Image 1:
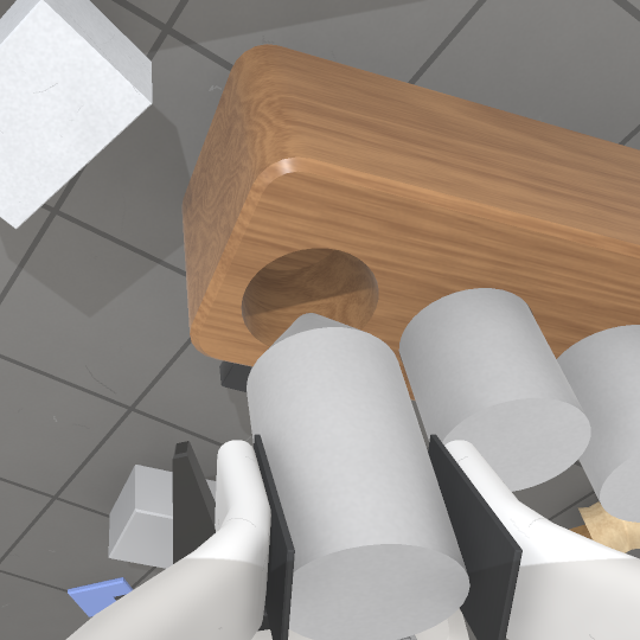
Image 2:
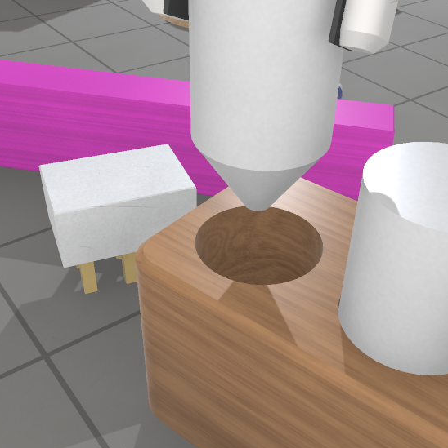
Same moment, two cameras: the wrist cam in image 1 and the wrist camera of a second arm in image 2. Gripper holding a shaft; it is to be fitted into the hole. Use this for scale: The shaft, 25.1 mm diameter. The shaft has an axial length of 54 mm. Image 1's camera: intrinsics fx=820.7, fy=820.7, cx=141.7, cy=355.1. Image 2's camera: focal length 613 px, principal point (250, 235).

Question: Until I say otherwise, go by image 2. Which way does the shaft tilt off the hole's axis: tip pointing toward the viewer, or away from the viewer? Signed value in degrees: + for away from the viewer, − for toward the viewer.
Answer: 0
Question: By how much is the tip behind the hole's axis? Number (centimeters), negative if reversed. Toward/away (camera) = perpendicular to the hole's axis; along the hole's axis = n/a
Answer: 0.22
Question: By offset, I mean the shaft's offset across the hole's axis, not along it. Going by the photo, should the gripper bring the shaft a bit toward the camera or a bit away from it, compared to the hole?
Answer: A bit toward the camera, 2.2 mm.
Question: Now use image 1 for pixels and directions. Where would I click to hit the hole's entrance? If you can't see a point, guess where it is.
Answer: (309, 303)
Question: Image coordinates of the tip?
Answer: (309, 323)
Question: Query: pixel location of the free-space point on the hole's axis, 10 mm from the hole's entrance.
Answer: (317, 339)
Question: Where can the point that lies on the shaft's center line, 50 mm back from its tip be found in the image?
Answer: (363, 568)
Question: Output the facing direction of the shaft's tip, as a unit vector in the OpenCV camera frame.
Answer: [0.00, -0.69, 0.73]
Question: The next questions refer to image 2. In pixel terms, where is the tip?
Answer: (257, 203)
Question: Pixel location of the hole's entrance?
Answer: (259, 242)
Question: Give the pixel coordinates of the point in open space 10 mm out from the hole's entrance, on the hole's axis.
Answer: (261, 200)
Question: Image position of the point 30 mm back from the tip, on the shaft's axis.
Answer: (266, 53)
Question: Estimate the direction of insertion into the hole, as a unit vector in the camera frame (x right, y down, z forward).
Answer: [-0.04, 0.79, 0.61]
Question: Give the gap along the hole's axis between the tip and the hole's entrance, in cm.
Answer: 0.78 cm
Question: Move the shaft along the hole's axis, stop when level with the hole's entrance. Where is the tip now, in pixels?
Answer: (255, 235)
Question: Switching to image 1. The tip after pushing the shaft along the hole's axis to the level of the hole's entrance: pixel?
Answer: (302, 296)
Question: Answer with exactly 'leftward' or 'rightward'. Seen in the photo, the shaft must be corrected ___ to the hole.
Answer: rightward
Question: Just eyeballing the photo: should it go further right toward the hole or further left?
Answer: It should go further right.
